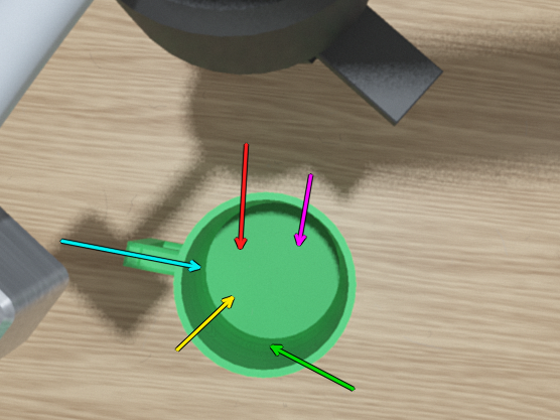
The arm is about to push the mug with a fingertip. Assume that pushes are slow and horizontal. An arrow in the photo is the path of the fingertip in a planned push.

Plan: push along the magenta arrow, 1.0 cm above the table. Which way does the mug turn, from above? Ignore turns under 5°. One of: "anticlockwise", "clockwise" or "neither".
clockwise
